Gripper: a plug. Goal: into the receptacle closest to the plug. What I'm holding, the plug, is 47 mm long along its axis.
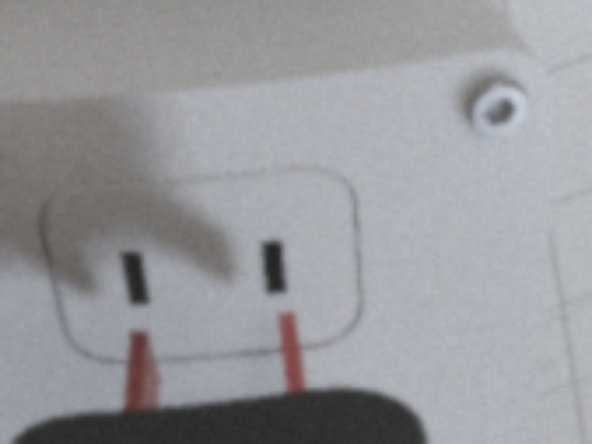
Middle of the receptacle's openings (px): [204, 274]
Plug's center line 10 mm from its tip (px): [219, 420]

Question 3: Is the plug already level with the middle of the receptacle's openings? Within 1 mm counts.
No
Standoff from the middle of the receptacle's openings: 7 mm
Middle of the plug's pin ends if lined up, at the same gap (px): [205, 320]
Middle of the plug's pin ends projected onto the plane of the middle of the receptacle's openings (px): [216, 298]
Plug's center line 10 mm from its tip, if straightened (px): [220, 421]

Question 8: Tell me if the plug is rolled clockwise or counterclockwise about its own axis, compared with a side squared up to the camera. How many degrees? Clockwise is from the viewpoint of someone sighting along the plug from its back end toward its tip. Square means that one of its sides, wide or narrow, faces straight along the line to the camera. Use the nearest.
Counterclockwise, 8 deg

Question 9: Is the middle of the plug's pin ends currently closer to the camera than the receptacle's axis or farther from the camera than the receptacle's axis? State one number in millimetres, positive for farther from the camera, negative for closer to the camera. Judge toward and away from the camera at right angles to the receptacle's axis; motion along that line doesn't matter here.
3

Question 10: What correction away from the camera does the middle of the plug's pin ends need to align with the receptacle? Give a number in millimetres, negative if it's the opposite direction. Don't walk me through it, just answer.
-3

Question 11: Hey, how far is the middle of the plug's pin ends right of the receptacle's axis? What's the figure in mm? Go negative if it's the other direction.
1

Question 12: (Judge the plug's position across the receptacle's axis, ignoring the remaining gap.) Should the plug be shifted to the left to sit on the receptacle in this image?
Yes

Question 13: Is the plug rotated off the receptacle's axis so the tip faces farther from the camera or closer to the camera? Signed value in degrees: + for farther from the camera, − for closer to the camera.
0
